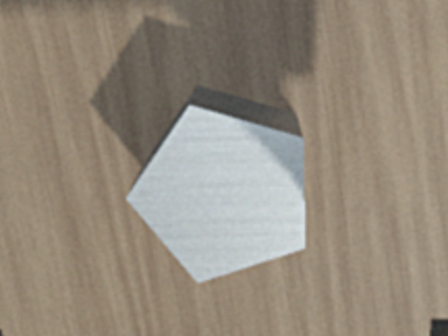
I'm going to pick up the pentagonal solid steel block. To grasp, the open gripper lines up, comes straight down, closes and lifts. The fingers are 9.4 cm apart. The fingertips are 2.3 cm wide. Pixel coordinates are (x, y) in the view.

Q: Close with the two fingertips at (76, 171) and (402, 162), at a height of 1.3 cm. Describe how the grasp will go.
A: It's held firmly, and lifts cleanly.
